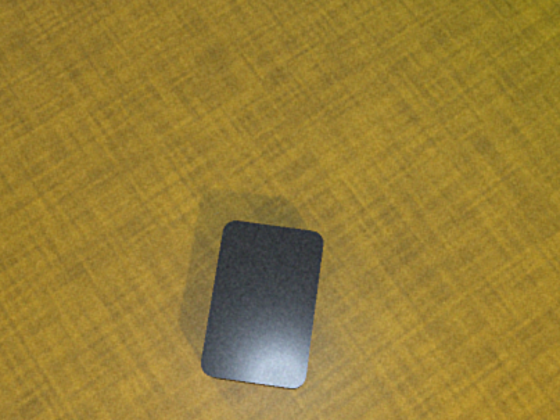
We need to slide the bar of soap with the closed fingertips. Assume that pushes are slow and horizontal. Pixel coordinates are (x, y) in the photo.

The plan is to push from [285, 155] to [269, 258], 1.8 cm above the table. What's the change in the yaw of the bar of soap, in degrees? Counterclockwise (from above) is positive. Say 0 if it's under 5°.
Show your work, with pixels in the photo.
In the photo, it goes mostly down.
The center of mass is at [264, 306].
The push's line passes through the center of mass.
Pushing down, through the center of mass, slides it with almost no turn.
Answer: 0
